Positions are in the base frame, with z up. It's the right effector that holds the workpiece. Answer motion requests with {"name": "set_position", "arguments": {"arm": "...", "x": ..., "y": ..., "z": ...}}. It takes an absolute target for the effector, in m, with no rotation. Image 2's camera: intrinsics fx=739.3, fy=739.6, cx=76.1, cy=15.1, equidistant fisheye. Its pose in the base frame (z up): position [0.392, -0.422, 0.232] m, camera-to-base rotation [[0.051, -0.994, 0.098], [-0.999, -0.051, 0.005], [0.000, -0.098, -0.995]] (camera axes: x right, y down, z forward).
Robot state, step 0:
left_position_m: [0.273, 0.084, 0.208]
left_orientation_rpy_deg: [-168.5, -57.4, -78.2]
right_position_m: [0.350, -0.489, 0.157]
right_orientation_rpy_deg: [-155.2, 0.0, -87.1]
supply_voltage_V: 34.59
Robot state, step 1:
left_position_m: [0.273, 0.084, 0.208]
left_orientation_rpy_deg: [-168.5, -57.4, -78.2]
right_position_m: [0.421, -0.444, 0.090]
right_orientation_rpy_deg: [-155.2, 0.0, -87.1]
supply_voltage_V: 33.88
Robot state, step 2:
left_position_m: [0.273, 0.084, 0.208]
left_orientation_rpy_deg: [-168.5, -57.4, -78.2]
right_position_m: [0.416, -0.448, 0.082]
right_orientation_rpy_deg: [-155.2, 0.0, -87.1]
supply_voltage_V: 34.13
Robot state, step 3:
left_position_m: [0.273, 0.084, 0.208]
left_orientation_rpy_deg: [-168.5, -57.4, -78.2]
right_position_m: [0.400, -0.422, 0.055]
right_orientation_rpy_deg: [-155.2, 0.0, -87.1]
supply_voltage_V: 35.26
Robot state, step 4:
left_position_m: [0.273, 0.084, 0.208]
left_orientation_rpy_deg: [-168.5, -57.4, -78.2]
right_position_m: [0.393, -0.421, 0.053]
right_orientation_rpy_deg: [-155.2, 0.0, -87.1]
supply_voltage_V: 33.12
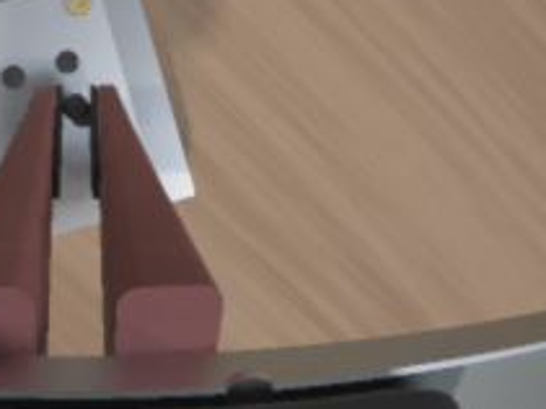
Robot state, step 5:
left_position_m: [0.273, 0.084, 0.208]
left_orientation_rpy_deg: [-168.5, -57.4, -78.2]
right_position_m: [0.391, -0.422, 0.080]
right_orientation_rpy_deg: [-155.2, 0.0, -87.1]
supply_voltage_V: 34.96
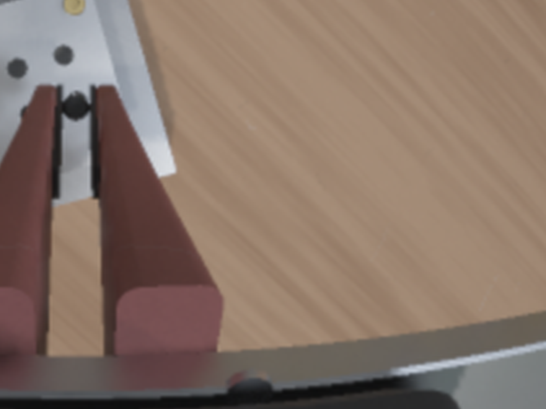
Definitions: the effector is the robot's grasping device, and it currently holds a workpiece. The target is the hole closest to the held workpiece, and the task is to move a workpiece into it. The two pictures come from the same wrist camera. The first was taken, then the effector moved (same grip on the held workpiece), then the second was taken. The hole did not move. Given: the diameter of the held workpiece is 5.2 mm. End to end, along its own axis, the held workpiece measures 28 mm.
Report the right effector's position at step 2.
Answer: [0.416, -0.448, 0.082]
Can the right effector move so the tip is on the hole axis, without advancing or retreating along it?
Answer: {"name": "set_position", "arguments": {"arm": "right", "x": 0.391, "y": -0.422, "z": 0.080}}
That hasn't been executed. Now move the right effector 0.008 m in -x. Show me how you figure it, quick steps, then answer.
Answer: Now at [0.391, -0.422, 0.080]
Move by [-0.008, 0.000, 0.000]
x: 0.391 - 0.008 = 0.383
y: -0.422 + 0.000 = -0.422
z: 0.080 + 0.000 = 0.080
Final answer: {"name": "set_position", "arguments": {"arm": "right", "x": 0.383, "y": -0.422, "z": 0.080}}
